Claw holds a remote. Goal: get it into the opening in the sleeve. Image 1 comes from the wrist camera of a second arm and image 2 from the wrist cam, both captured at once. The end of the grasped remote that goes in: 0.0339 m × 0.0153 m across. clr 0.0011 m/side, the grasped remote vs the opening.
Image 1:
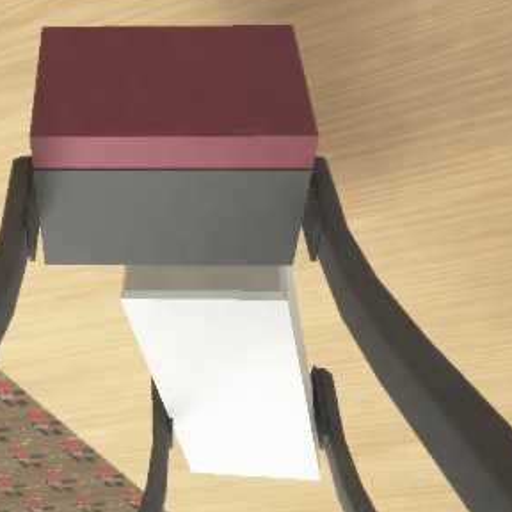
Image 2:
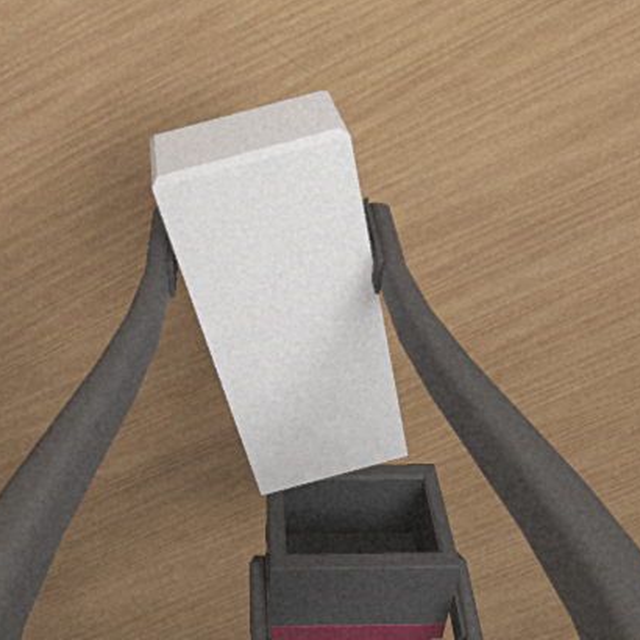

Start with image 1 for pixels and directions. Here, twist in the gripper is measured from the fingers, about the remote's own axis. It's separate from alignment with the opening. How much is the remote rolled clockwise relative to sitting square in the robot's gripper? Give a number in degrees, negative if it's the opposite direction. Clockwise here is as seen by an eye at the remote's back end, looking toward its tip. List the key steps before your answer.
Across its tip, its midline runs from (129, 262) to (279, 262)
Square in the fingers, that would run from (128, 270) to (278, 253)
So it's rolled about 7° anticlockwise
Answer: -7
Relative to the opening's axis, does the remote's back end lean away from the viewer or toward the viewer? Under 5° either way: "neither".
neither
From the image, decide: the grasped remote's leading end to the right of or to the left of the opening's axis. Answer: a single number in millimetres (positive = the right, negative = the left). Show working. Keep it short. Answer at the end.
Tip at (202, 262), opening at (165, 207)
Gap along the axis ≈ 22.1 mm
Pushed straight in, it lands at (208, 195)
Its miss has a component of 41.9 px to the right
Scale that way ≈ 5.3 px/mm
Offset = 41.9 / 5.3 = 7.9 mm
Answer: 7.9
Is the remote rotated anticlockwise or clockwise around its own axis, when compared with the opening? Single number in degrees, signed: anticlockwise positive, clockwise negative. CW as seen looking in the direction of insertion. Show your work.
Across its tip, its midline runs from (129, 262) to (279, 262)
Matched to the opening, that would run from (128, 271) to (278, 253)
So it's rolled about 7° anticlockwise
Answer: 7
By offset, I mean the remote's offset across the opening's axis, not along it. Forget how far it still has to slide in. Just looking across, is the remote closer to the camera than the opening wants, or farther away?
farther away
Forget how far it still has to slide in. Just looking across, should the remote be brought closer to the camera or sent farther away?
closer
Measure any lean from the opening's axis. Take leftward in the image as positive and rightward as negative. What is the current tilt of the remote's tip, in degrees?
12°
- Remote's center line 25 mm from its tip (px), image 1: (220, 323)
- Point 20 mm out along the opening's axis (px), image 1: (163, 267)
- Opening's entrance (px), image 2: (357, 512)
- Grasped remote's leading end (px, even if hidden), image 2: (327, 447)
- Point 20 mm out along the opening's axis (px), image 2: (363, 463)
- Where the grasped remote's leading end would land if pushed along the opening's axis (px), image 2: (323, 502)
